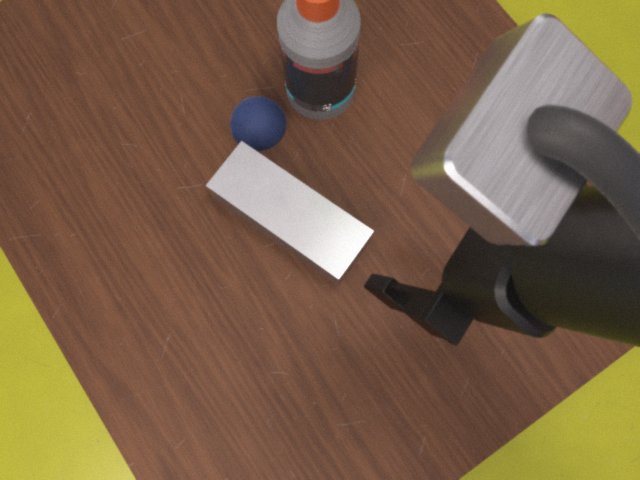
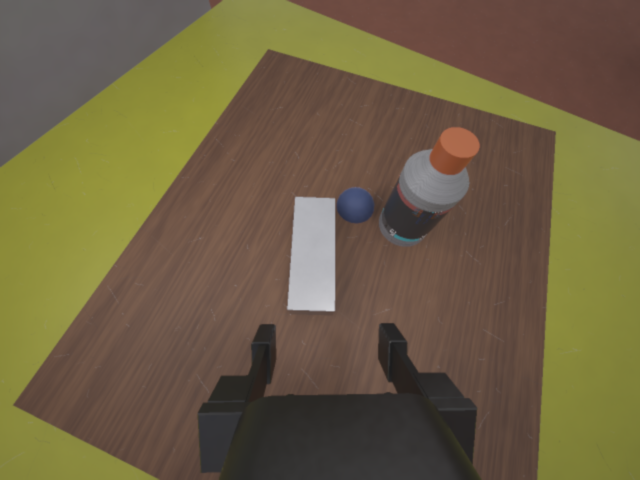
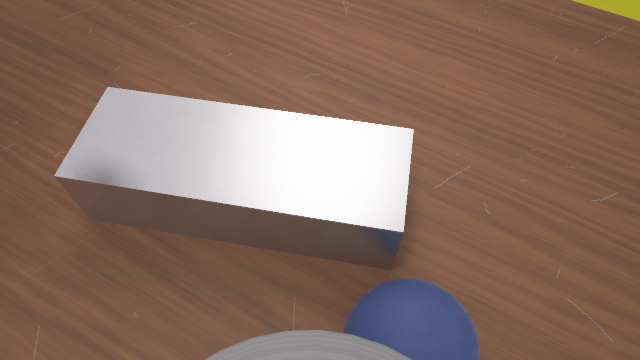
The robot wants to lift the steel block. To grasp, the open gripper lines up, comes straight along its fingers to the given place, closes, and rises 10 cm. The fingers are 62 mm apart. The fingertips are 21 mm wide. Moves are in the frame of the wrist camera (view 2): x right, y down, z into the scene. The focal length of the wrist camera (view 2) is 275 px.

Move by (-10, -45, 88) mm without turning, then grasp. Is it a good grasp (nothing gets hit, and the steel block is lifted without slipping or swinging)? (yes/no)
no

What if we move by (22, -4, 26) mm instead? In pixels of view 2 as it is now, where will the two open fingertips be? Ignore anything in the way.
(313, 322) and (400, 321)

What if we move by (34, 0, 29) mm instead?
(331, 327) and (417, 326)
